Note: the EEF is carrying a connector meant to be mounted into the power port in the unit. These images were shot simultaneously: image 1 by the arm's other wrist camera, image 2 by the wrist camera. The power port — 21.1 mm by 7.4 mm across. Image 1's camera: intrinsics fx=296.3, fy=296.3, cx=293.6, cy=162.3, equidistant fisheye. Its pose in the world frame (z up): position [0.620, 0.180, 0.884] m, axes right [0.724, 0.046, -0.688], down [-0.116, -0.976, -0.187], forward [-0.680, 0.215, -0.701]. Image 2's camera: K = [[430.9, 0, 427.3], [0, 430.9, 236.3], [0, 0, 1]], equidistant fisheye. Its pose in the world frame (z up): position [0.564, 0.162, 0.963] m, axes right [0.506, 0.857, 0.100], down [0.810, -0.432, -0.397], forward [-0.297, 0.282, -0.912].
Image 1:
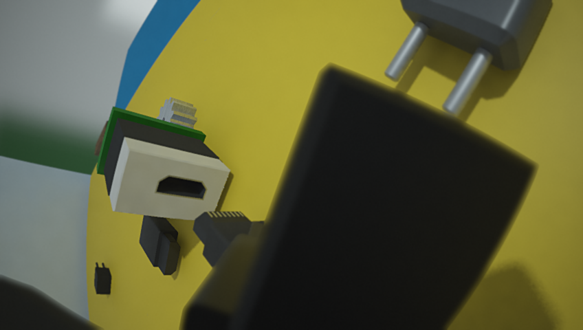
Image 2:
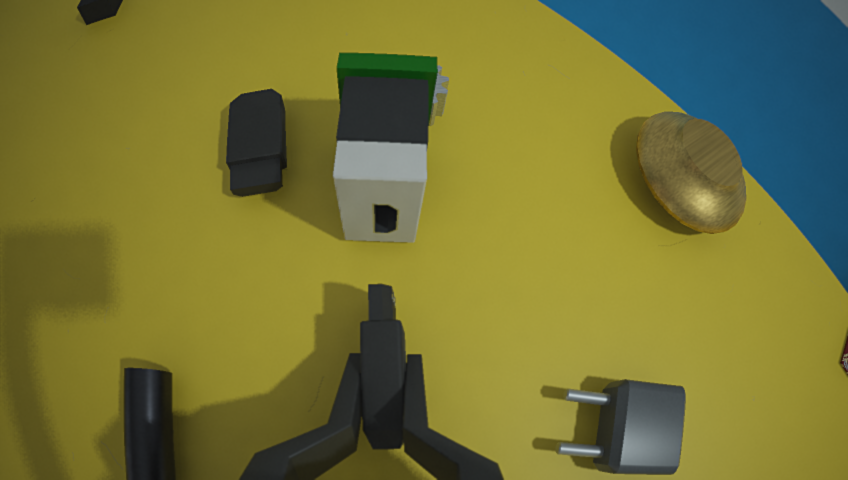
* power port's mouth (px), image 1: [182, 187]
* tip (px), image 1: [220, 219]
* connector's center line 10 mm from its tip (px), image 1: [234, 234]
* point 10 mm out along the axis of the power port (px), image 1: [191, 199]
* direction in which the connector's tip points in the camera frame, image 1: [-0.63, -0.35, 0.69]
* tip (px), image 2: [382, 292]
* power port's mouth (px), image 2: [385, 219]
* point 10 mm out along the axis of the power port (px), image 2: [384, 247]
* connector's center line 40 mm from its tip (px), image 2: [387, 416]
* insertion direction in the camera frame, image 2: [0.00, -0.92, 0.40]
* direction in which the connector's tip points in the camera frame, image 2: [-0.05, -0.92, 0.38]
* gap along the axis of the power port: 22.8 mm
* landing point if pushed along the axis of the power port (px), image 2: [385, 228]
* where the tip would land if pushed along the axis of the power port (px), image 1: [197, 190]

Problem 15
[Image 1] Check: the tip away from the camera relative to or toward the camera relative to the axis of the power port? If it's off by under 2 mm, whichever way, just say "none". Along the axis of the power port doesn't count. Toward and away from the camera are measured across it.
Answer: away

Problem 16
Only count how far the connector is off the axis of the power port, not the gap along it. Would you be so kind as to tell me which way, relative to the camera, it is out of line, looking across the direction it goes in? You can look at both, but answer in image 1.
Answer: Away from the camera

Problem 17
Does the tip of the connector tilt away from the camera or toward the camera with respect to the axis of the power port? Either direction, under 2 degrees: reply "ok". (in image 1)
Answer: ok

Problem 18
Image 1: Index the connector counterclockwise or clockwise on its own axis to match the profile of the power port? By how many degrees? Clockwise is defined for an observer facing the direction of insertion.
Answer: clockwise, 6 degrees

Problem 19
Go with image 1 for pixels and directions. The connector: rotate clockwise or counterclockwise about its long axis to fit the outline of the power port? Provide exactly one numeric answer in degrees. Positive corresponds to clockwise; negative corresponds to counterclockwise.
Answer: 6

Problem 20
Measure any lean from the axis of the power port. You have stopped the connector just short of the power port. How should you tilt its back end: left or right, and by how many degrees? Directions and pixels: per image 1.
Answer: Left, 3°

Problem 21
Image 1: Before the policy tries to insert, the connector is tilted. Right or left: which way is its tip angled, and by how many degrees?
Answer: Left, 3 degrees
